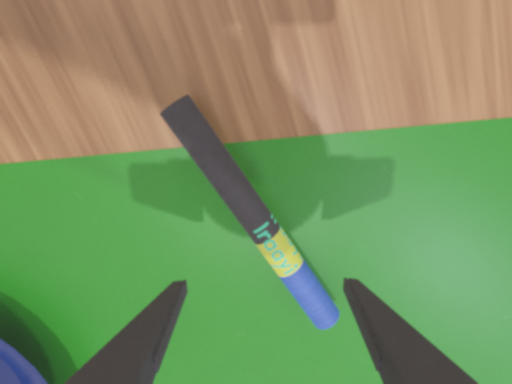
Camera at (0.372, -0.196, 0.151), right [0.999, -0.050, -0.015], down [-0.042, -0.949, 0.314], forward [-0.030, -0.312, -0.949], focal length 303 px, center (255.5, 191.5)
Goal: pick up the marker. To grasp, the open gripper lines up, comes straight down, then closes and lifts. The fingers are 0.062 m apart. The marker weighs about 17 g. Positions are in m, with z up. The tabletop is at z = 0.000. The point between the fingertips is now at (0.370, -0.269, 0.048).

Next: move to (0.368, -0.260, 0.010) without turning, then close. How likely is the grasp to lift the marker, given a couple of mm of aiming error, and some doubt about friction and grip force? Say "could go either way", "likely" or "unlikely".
could go either way

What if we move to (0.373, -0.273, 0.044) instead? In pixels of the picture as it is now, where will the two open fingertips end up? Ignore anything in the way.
(196, 288) and (347, 287)

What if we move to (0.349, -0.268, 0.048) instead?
(133, 285) and (288, 283)
